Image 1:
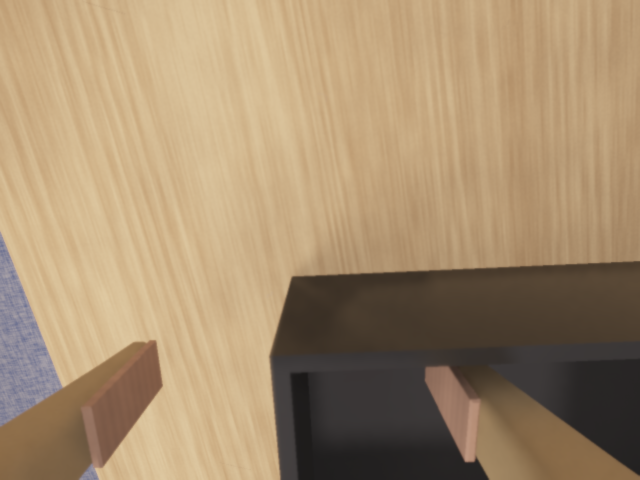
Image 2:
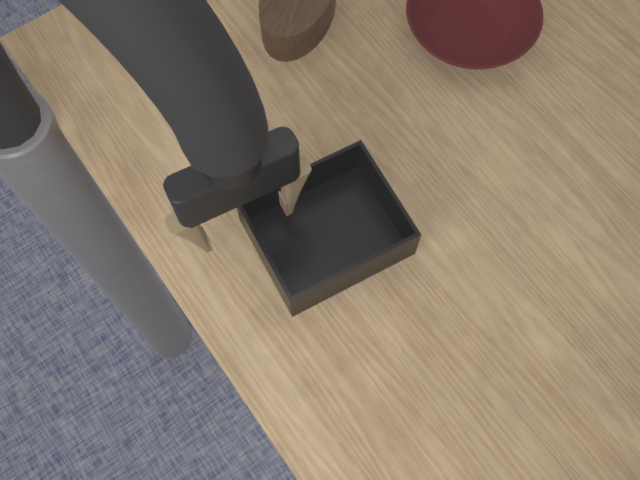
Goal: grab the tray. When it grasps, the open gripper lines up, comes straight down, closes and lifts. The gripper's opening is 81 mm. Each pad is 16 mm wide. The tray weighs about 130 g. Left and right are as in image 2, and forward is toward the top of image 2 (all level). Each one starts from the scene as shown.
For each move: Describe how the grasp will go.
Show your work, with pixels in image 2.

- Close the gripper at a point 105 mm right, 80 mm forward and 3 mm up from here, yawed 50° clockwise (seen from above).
Open fingertips: [314, 141] and [386, 168]
Their height above the table: 26 mm
Way in: clear.
The fingers overlap it by 26 mm from their tips.
They meet a corner or a slope.
That's too steep for friction to hold.
Answer: It slips out as the fingers close.

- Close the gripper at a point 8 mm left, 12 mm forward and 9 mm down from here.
Open fingertips: [203, 236] and [275, 203]
Their height above the table: 14 mm
Way in: a finger hits the tray at [274, 184].
Answer: A finger hits the tray on the way in.

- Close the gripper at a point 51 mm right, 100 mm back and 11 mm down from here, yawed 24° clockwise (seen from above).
Open fingertips: [255, 329] and [338, 324]
Their height above the table: 12 mm
Way in: clear.
Between the pads: nothing. They close 5 mm to the side of it.
Answer: The fingers miss it, and close on air.

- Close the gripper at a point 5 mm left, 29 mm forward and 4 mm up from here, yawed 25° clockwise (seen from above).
Open fingertips: [202, 200] and [282, 197]
Their height above the table: 26 mm
Way in: a finger hits the tray at [283, 181].
Answer: A finger hits the tray on the way in.

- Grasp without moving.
Open fingertips: [210, 243] and [283, 210]
Their height above the table: 23 mm
Way in: clear.
The fingers overlap it by 28 mm from their tips.
Width at the pads: 3 mm
Once gripped, the pads press on it head-on.
Weight: about 130 g
Center of mass: [326, 230], 79 mm horizontally from the middle of where it's gripped
The pads can hold that.
Answer: It's held firmly, and lifts cleanly.
